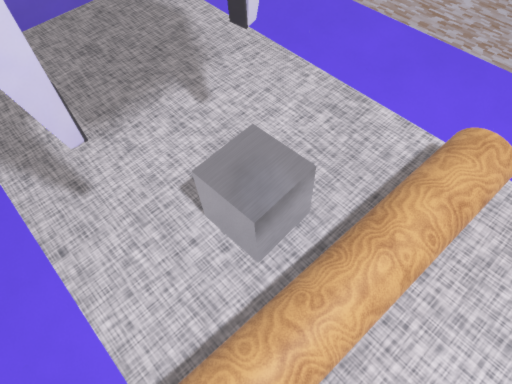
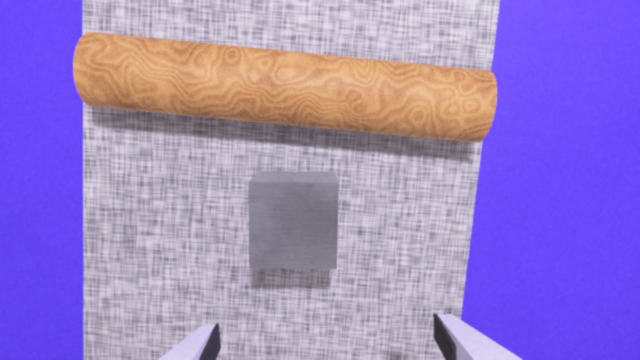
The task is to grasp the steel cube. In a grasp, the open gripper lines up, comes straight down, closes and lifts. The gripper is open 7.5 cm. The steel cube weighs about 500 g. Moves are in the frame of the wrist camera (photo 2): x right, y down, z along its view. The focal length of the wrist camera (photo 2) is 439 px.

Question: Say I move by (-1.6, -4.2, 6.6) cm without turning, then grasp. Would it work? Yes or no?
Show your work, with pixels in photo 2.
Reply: Open fingertips: (219, 205) and (368, 198)
Their height above the table: 1.5 cm
Way in: clear.
The fingers overlap it by 2.5 cm from their tips.
Width at the pads: 4.0 cm
Once gripped, the pads press on it head-on.
Weight: about 500 g
Center of mass: (295, 216), 0.6 cm horizontally from the middle of where it's gripped
The pads can hold that.
Answer: Yes
